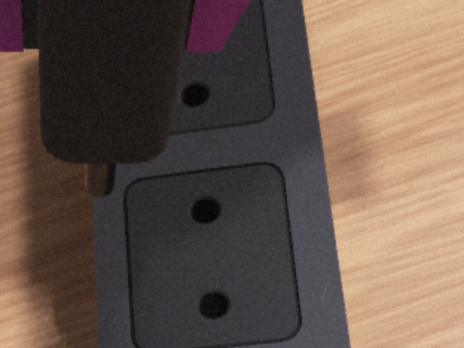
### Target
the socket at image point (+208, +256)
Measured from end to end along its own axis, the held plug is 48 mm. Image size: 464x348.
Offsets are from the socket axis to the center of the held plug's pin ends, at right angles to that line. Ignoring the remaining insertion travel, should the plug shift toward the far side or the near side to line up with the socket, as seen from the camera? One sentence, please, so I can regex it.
It should shift toward the near side.
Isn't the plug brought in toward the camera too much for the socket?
No
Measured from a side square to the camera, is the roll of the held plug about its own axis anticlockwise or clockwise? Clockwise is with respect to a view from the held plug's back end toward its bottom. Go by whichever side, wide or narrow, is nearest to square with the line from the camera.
Anticlockwise
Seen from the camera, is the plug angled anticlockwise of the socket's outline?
No
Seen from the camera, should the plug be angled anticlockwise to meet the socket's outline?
Yes
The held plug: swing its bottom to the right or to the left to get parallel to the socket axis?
Right
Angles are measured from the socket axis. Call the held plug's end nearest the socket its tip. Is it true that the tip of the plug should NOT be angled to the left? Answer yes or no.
yes
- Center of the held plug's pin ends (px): (98, 133)
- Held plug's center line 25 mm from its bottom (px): (105, 12)
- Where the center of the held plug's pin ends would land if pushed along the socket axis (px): (124, 241)
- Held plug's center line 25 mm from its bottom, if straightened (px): (70, 15)
